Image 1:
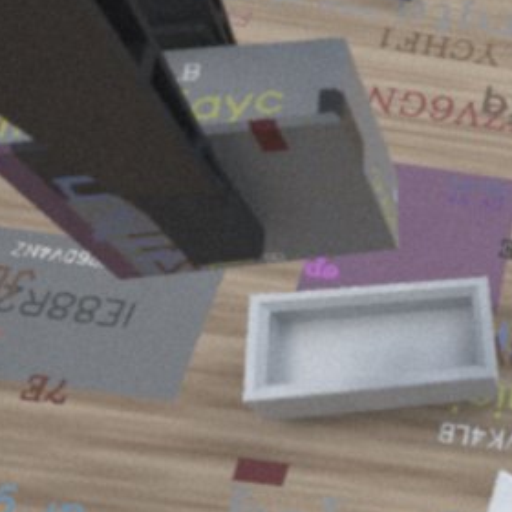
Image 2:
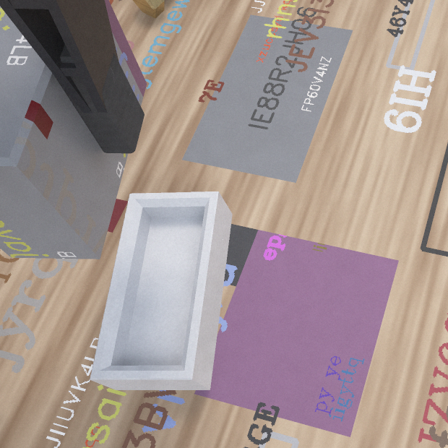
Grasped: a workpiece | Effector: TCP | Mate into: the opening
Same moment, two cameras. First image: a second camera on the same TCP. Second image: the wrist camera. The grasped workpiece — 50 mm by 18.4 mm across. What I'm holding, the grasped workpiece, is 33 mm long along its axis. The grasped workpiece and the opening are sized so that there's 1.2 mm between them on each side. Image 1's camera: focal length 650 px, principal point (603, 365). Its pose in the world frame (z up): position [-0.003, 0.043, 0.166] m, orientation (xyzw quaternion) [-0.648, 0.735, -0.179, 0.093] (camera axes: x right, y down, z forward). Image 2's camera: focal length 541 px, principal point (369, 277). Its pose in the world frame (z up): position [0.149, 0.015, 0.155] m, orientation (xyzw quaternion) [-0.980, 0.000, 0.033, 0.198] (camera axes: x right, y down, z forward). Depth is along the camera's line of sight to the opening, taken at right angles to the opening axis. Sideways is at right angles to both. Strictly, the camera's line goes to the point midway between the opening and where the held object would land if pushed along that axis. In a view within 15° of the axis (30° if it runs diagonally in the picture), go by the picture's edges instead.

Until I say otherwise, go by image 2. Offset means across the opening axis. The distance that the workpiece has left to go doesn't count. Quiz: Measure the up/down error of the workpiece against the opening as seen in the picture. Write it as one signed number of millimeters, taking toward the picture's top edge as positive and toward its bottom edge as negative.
+8 mm
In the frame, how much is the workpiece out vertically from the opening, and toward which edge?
8 mm, toward the top edge
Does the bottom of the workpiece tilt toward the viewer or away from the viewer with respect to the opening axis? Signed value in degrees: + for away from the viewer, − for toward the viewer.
1
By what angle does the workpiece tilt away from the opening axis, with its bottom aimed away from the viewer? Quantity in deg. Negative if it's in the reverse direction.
1
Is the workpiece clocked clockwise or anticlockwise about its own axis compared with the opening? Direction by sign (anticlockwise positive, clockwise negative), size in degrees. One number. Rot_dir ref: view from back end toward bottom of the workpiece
0
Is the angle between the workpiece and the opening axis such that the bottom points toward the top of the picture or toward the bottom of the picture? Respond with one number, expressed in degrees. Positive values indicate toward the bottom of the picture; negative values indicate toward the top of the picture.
6
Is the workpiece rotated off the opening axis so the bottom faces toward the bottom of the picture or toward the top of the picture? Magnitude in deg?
Down, 6°
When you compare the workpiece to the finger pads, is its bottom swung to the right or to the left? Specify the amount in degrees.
0°
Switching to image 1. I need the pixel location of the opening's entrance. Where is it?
(371, 335)
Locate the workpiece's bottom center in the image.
(267, 228)
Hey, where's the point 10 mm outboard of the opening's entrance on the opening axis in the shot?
(362, 318)
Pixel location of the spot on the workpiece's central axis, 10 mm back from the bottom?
(242, 192)
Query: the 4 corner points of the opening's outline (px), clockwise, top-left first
(266, 308), (471, 291), (477, 362), (262, 383)
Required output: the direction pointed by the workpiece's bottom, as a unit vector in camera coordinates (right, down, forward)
[-0.02, 0.45, 0.89]
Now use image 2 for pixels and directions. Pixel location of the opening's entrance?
(157, 278)
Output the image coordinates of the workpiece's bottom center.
(87, 165)
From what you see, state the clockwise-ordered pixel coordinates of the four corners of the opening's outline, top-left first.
(139, 204), (202, 202), (178, 363), (107, 363)
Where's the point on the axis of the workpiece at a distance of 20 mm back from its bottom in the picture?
(41, 101)
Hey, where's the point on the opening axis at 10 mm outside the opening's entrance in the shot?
(143, 265)
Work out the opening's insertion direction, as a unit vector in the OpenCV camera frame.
[0.06, 0.39, 0.92]
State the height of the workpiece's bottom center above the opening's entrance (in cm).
4.6 cm
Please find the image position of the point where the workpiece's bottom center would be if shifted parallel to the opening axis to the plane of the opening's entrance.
(168, 252)
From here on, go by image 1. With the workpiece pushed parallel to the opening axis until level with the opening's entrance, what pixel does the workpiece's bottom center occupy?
(335, 332)
